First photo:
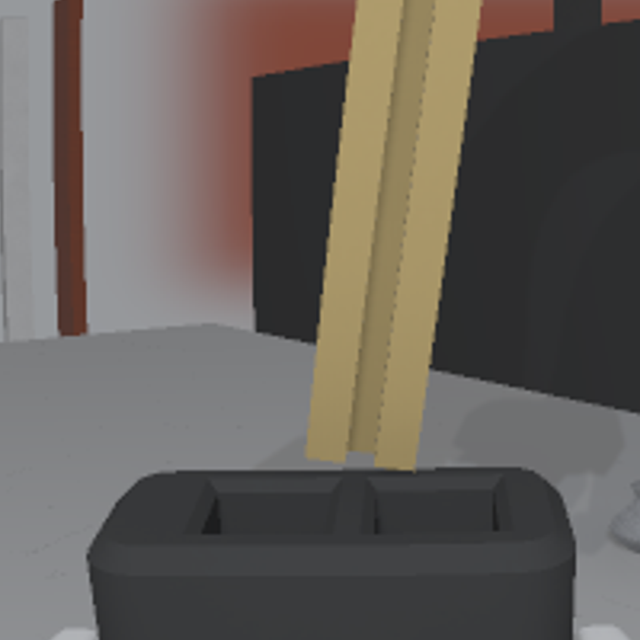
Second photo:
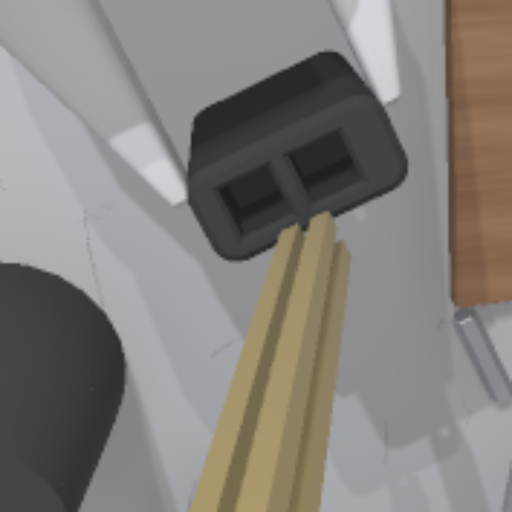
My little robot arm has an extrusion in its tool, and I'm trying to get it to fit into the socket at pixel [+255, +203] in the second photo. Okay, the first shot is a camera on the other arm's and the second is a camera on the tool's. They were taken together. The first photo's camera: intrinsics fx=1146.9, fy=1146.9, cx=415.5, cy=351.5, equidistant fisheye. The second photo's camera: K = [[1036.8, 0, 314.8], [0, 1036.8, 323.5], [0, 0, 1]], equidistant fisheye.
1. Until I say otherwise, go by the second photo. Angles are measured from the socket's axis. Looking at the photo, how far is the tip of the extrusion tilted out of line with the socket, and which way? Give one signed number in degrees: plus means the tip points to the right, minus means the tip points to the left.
9°
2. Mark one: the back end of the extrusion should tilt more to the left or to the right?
right
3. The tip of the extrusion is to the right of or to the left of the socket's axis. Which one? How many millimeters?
9.5 mm right
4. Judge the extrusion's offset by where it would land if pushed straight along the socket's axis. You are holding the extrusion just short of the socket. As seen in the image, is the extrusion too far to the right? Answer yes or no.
Yes
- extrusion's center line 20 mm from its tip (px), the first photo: x=387, y=238
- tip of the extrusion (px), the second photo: x=316, y=243
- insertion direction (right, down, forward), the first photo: [0.02, 0.96, 0.27]
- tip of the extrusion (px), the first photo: x=361, y=442
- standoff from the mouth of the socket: 1.2 mm
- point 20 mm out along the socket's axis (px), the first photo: x=432, y=272
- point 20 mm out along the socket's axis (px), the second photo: x=260, y=237
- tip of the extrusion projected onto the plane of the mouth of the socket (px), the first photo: x=362, y=454
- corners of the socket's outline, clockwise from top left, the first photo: x=377, y=480, x=492, y=478, x=500, y=526, x=372, y=528
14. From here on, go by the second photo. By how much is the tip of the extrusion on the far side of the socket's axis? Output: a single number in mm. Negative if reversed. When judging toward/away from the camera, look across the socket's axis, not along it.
9.9
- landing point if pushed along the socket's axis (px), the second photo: x=315, y=241
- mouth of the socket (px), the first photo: x=435, y=502
